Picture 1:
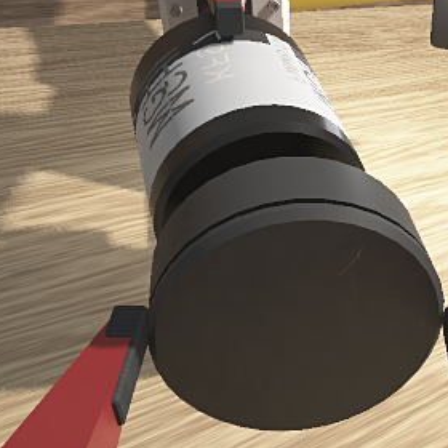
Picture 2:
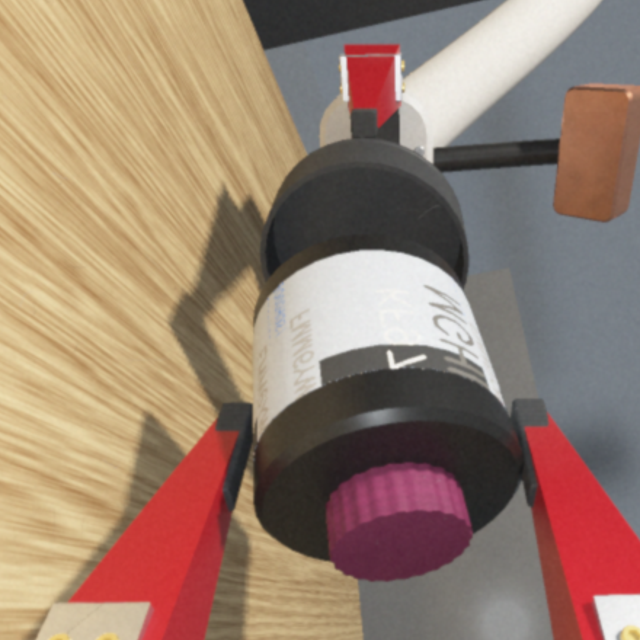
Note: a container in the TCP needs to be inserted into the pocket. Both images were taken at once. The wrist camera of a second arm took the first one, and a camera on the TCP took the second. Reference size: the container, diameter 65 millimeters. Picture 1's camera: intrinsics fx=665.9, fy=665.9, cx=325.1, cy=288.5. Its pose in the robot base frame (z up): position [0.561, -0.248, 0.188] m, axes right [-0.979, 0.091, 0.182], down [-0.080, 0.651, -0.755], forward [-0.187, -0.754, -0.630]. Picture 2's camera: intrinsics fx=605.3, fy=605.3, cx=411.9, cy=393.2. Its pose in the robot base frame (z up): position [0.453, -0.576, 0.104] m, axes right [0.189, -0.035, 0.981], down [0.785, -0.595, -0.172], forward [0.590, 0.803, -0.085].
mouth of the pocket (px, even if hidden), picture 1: (289, 277)
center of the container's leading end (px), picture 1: (266, 219)
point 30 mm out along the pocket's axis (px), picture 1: (278, 215)
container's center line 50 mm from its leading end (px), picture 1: (232, 123)
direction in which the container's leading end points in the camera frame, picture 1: [0.29, 0.72, -0.63]
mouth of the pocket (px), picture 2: (365, 266)
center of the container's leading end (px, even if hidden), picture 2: (361, 321)
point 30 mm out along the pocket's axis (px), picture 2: (360, 314)
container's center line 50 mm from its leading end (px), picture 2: (384, 450)
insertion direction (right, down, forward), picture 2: [-0.01, -0.65, 0.76]
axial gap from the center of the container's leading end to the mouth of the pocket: 28.3 mm
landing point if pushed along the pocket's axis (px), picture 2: (365, 275)
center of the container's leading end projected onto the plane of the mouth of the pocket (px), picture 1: (276, 278)

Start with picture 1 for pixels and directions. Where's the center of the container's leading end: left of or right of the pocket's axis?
left

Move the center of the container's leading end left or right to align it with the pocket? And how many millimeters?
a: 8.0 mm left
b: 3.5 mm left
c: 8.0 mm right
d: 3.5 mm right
d

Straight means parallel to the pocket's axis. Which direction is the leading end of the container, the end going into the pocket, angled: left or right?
right

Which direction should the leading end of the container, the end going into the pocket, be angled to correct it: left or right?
left

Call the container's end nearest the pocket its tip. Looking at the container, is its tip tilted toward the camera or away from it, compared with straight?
away

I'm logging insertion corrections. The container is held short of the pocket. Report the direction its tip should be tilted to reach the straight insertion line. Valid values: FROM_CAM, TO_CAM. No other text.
TO_CAM

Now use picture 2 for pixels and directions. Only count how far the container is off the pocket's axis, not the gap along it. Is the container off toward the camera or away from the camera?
away from the camera

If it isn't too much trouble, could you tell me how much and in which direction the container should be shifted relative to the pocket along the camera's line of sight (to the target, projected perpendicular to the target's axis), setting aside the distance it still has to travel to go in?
3.5 mm toward the camera

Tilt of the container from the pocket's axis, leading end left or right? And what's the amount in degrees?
left, 10 degrees

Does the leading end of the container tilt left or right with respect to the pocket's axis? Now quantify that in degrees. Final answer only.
left, 10 degrees
